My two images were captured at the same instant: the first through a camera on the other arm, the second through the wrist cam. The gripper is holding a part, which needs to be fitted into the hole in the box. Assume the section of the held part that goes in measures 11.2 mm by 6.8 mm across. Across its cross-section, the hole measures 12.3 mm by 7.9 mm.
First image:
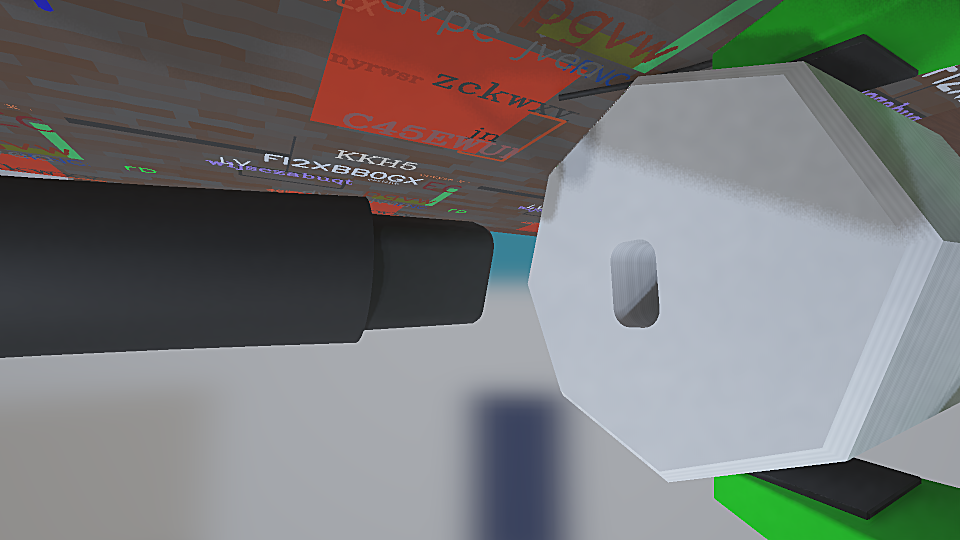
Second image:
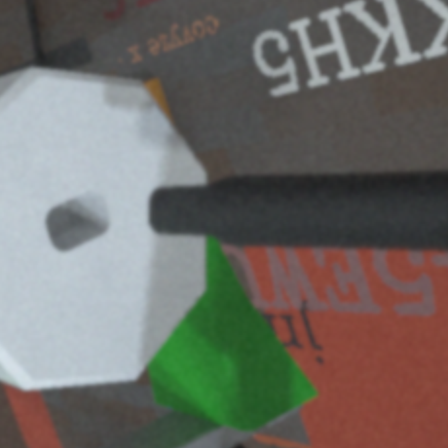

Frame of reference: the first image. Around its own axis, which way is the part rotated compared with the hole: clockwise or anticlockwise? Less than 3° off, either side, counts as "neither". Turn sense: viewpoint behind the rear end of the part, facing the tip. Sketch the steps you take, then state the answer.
Across its tip, its midline runs from (467, 315) to (481, 226)
Matched to the hole, that would run from (476, 319) to (472, 226)
So it's rolled about 23° clockwise
Answer: clockwise
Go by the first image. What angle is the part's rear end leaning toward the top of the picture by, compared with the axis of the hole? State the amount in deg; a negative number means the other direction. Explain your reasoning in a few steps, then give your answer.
Tip at (474, 272)
30 mm back along its center line: (143, 270)
If it were straight, that would be at (143, 270)
The difference has a component of 0.0 px toward the bottom of the picture
At about 12.75 px/mm, that's 0.0 / 12.75 = 0.0 mm
Its rear end leans asin(0.0 / 30) = 0° that way
Answer: 0
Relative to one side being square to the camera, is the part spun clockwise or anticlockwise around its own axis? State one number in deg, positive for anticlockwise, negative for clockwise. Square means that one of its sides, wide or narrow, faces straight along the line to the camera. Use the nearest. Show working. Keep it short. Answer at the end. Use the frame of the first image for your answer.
Across its tip, its midline runs from (467, 315) to (481, 226)
Square to the camera, that would run from (473, 318) to (474, 225)
So it's rolled about 18° clockwise
Answer: -18
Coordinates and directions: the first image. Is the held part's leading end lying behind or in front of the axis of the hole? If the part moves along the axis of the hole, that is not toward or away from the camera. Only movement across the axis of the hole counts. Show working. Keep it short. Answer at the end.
The first image: tip at (474, 272), hole at (633, 283)
The second image: tip at (178, 211), hole at (78, 221)
Let g be the gap along the axis, d the offset away from the first image's camera, and s the offset downward in the first image
s ≈ -1.5 mm
In the first image it looks 17.1 mm out along the axis: 0.64 g + 0.77 d + 0.01 s = 17.1
In the second image it looks -1.6 mm across the axis (down is positive): -0.95 d + 0.31 s = -1.6
Solving: g = 25.3 mm, d = 1.2 mm
Answer: behind
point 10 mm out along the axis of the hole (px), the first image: (581, 284)
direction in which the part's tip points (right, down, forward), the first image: [0.86, 0.01, 0.51]
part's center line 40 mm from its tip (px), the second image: (431, 210)
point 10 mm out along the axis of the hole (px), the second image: (111, 221)
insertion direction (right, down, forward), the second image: [-0.48, 0.01, 0.88]
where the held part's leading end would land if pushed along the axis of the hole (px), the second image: (84, 211)
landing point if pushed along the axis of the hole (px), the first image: (626, 273)
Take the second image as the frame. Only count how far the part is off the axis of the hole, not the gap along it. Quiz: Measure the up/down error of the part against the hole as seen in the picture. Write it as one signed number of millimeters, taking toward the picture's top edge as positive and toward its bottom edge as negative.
+1.6 mm
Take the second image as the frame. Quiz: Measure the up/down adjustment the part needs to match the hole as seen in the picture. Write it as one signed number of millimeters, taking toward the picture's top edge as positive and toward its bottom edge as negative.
-1.6 mm
